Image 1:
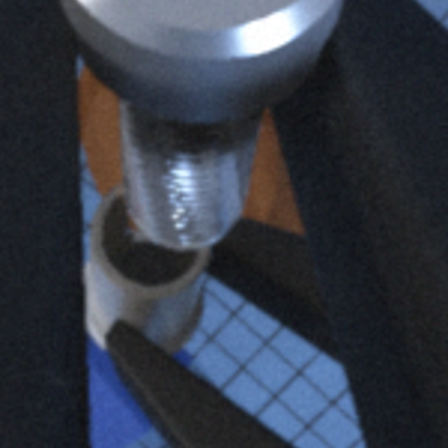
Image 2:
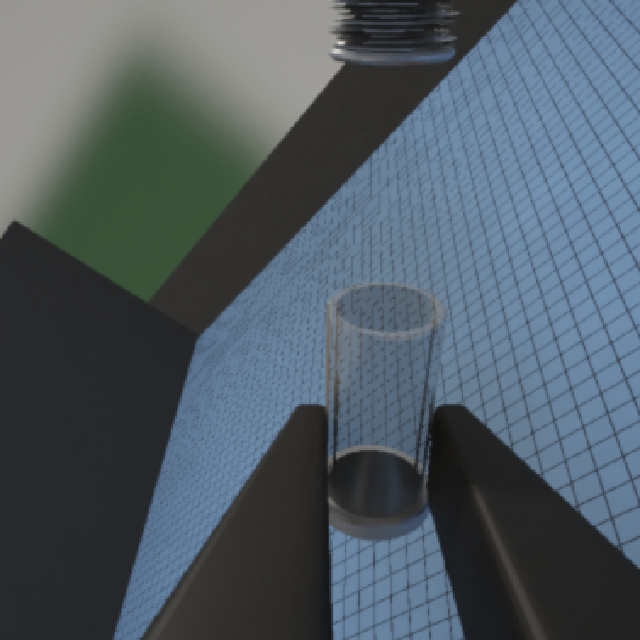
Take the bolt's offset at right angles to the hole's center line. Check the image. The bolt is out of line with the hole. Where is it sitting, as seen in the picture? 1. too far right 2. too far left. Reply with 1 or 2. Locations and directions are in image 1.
1
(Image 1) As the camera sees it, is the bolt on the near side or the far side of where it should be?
the near side
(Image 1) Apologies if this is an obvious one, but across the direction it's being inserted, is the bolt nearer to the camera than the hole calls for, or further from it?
nearer
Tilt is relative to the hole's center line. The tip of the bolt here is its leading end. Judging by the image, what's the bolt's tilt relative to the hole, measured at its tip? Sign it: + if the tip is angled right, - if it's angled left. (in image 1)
3°
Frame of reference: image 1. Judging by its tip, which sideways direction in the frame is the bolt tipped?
Right
